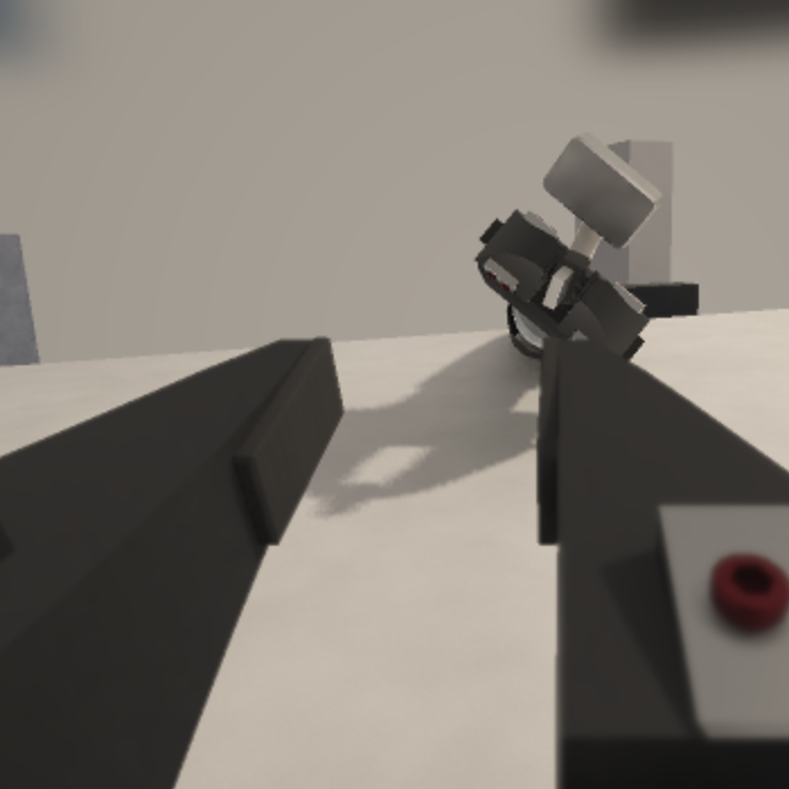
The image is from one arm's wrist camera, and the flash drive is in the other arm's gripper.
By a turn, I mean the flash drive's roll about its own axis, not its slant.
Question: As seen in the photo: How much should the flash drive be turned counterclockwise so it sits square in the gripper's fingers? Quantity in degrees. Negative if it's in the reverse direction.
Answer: -16
